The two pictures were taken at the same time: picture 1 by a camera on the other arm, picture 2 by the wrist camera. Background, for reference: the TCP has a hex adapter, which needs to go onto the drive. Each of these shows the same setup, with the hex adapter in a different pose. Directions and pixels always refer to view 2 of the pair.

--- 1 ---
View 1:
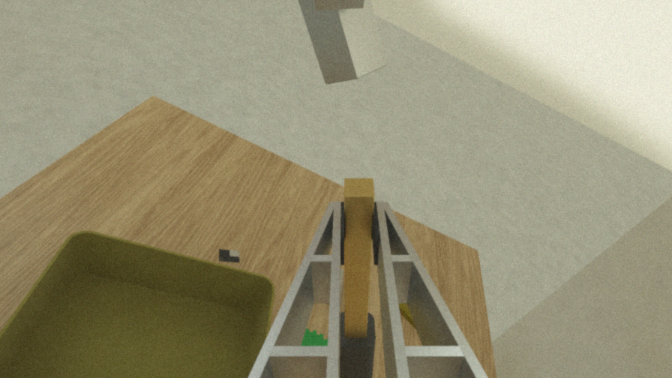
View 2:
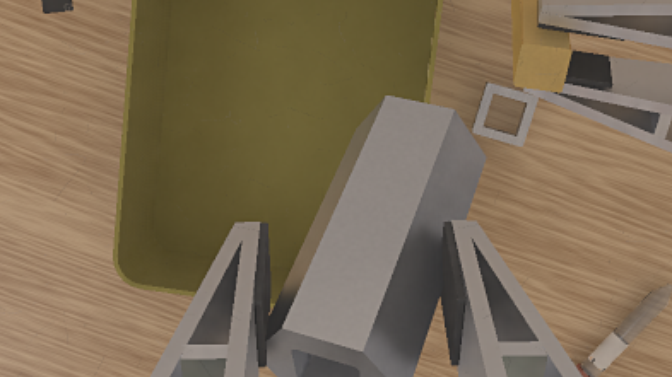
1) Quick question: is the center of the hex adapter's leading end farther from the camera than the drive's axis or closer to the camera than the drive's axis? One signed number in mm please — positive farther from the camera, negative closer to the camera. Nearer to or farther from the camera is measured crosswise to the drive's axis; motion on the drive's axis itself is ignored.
-1.8
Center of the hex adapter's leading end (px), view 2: (420, 141)
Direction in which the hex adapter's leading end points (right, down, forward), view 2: [0.34, -0.72, 0.60]

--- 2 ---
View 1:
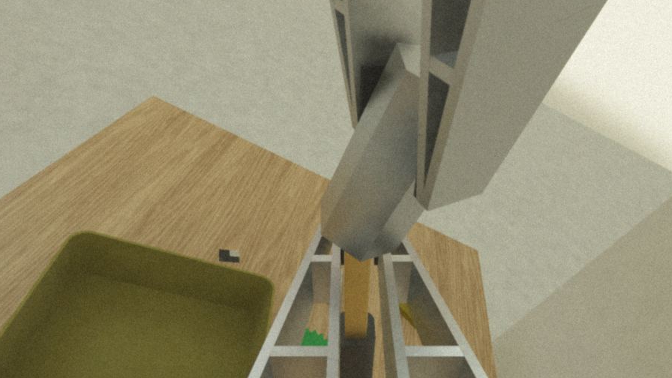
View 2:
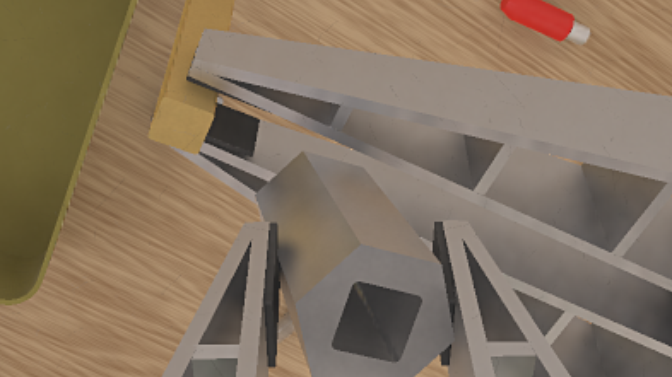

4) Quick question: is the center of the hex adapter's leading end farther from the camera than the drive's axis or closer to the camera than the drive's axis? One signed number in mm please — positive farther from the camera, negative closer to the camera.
+8.7
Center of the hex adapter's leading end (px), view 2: (315, 210)
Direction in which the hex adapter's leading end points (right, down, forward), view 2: [-0.19, -0.26, 0.95]

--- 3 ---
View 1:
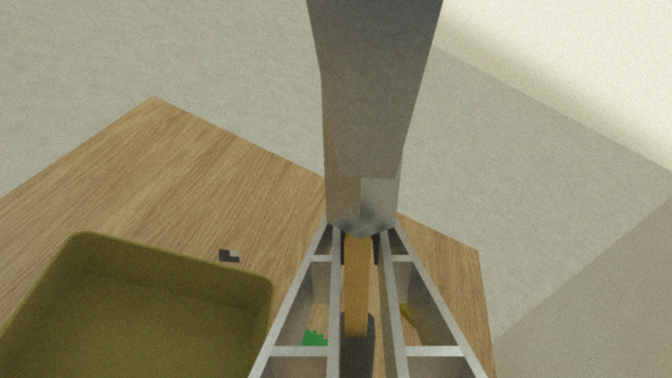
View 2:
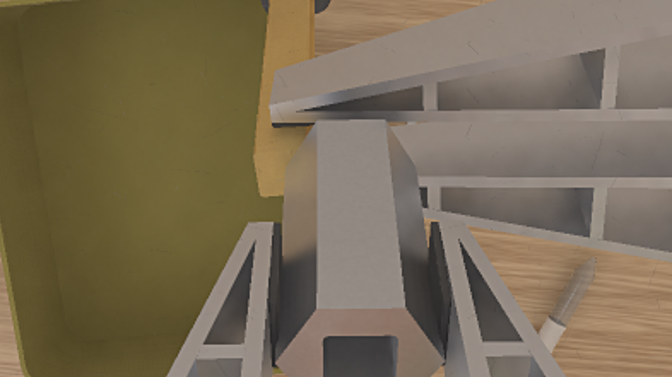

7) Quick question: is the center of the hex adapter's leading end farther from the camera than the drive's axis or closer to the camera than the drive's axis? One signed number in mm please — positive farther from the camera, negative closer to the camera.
-1.6
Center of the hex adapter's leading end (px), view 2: (350, 166)
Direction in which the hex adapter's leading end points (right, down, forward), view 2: [-0.01, -0.56, 0.83]
